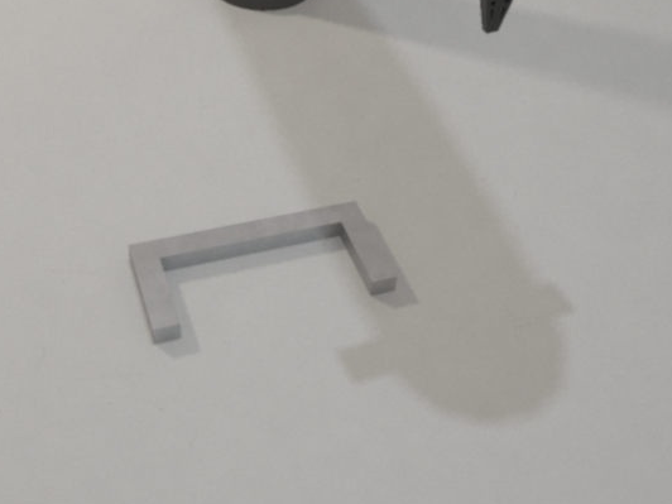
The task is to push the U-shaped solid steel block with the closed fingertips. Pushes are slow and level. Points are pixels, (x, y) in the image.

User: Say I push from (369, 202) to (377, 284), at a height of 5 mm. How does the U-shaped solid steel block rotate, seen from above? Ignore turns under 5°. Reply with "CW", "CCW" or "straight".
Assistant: CW
